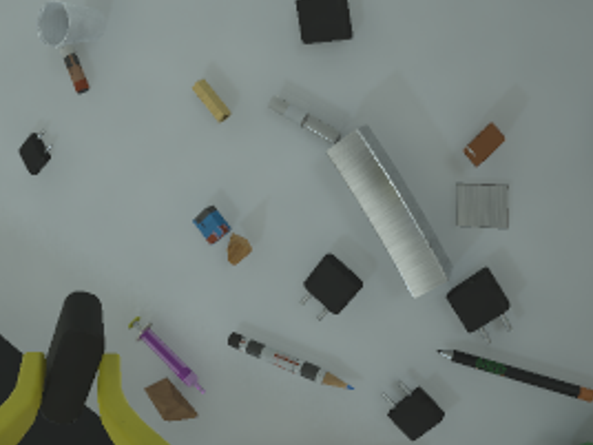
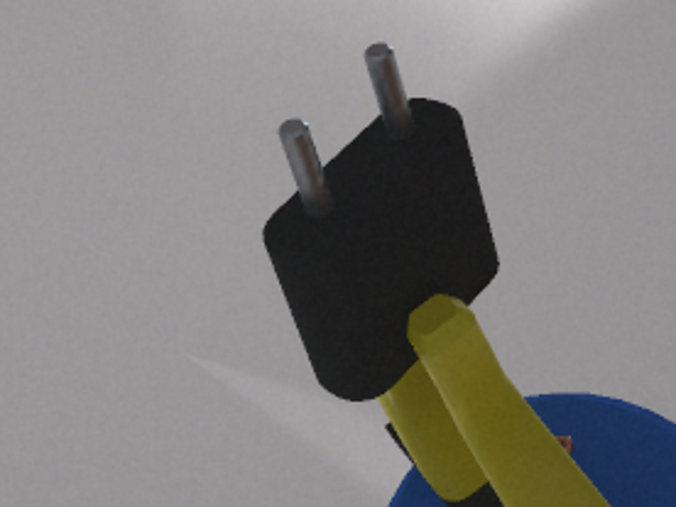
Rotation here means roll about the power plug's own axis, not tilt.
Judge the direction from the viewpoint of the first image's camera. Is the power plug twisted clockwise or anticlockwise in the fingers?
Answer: clockwise
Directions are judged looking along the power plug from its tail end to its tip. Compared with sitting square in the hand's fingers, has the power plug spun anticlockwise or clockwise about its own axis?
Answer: clockwise
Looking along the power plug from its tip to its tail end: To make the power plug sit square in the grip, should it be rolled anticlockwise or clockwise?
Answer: clockwise
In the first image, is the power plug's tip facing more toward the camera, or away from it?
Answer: away
